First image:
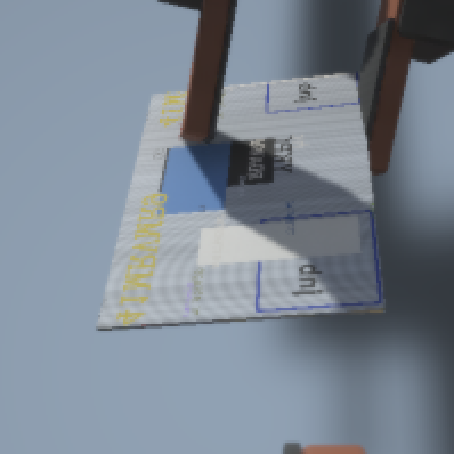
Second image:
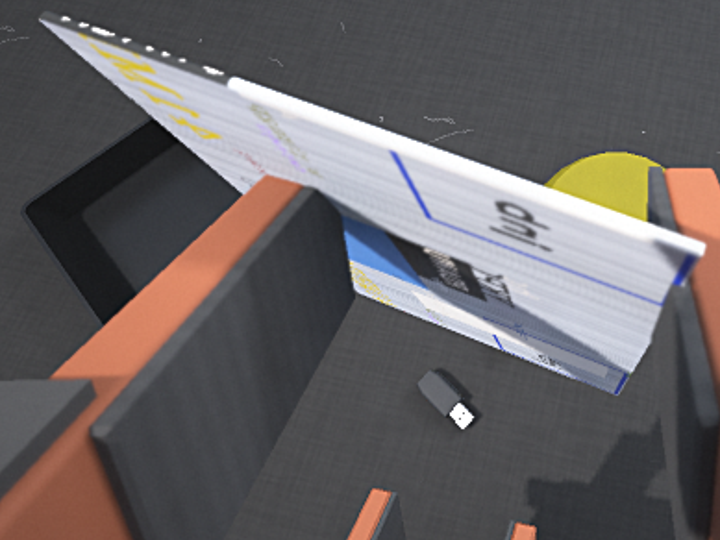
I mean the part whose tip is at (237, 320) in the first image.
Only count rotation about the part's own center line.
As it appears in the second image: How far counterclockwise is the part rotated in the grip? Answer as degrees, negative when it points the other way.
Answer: -21
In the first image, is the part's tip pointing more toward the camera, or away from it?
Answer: Toward
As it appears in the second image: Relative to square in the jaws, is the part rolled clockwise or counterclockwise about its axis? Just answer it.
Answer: Clockwise
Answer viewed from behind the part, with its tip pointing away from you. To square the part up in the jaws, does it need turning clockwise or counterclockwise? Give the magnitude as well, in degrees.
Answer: 21 deg counterclockwise
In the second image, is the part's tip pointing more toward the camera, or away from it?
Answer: Away
